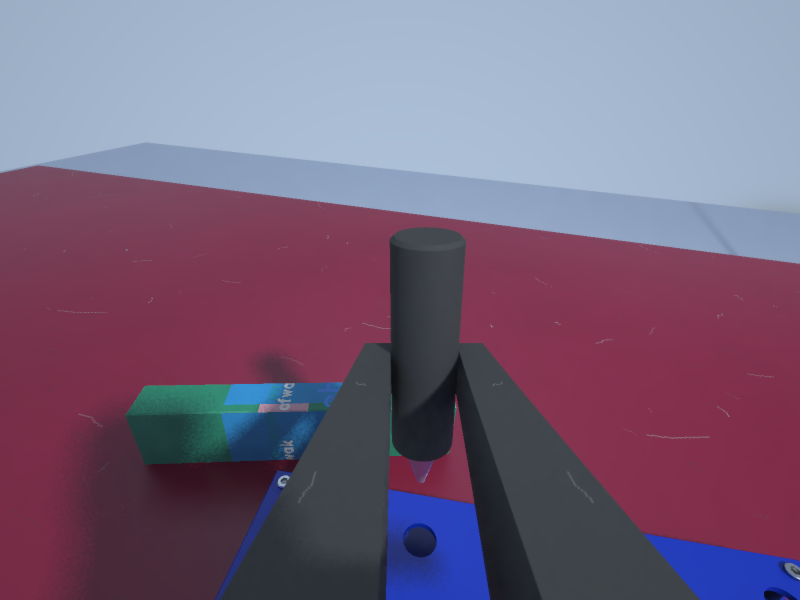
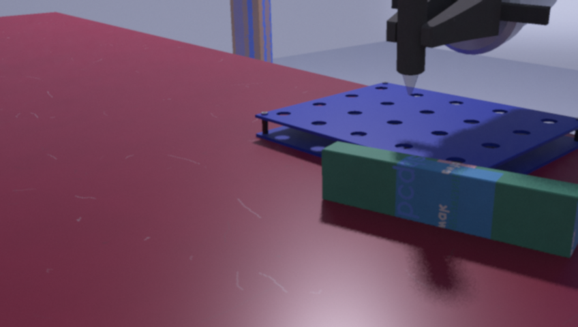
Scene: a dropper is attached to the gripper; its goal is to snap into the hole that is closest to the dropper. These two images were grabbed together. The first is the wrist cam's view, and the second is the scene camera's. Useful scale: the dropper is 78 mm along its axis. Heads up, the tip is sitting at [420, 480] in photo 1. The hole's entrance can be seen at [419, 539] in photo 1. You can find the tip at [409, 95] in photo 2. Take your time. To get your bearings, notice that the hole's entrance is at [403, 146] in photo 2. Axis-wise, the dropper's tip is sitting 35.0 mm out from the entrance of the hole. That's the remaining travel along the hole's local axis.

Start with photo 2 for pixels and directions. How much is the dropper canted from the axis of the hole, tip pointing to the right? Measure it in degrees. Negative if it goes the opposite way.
+1

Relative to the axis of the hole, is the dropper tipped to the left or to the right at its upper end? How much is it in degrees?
1 degree left

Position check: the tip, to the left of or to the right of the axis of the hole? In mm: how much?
3 mm right

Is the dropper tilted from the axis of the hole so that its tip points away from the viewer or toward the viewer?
Away

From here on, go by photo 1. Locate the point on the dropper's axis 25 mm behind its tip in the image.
[422, 416]

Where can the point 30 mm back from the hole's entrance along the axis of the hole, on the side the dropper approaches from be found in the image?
[426, 487]

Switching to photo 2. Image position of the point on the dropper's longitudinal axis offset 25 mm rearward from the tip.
[410, 57]

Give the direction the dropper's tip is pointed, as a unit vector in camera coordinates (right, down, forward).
[0.06, 0.90, 0.44]

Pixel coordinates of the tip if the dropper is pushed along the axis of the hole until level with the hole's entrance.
[407, 146]

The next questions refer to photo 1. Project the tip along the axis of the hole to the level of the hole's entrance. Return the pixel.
[413, 542]
